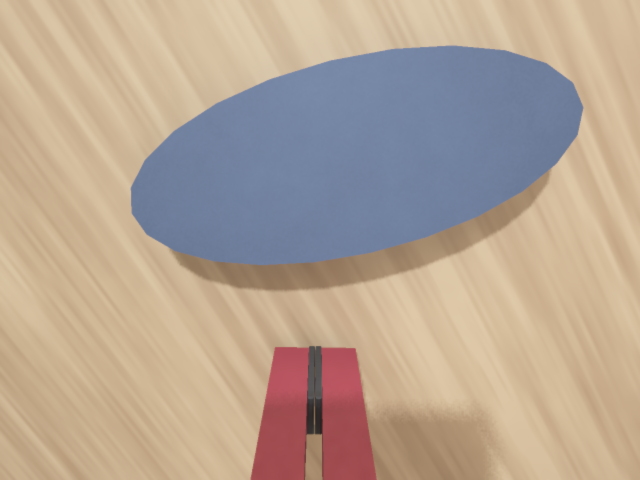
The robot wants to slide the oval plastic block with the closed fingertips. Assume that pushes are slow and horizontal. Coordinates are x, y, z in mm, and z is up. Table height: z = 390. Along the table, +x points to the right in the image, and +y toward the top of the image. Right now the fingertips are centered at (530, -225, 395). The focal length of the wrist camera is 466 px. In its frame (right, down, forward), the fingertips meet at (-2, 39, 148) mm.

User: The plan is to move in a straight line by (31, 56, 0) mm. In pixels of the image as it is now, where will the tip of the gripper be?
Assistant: (424, 186)

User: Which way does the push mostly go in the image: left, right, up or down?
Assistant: up

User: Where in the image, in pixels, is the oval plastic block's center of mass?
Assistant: (348, 158)

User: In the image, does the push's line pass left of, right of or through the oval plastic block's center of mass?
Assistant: Right of it

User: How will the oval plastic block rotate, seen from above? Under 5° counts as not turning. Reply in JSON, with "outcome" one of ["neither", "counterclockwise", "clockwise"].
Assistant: {"outcome": "counterclockwise"}

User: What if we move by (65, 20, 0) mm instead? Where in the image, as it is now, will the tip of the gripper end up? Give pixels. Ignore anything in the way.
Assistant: (527, 303)
